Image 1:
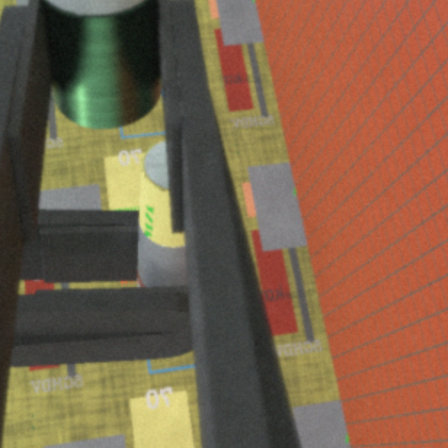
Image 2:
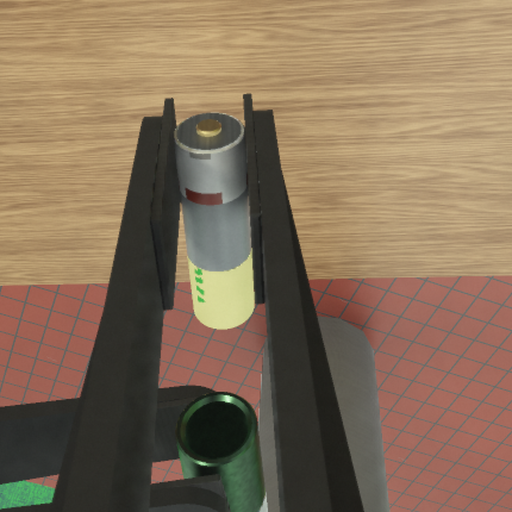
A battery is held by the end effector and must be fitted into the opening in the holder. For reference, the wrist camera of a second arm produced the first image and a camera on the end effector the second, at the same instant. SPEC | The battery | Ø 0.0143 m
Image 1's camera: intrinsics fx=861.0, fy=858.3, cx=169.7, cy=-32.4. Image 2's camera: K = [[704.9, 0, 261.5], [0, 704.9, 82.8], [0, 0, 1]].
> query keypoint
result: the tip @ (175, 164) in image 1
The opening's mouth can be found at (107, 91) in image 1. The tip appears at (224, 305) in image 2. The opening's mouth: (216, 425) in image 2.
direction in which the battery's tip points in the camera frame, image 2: [0.03, 0.86, 0.51]

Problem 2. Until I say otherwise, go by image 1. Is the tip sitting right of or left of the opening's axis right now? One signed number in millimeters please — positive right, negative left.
12.4
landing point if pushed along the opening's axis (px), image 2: (234, 380)
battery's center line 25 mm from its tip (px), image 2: (217, 225)

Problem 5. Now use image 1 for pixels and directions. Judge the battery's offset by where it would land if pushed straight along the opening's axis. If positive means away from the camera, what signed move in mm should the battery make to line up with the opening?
-4.4 mm

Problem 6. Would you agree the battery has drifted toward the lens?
No
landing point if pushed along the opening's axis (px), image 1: (174, 71)
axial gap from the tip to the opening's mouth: 25.5 mm

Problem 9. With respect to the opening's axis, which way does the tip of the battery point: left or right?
right

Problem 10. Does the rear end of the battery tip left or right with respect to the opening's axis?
left
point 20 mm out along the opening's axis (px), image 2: (207, 367)
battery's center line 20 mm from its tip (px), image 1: (171, 223)

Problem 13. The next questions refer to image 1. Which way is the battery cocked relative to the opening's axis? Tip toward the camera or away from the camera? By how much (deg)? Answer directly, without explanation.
2 degrees toward
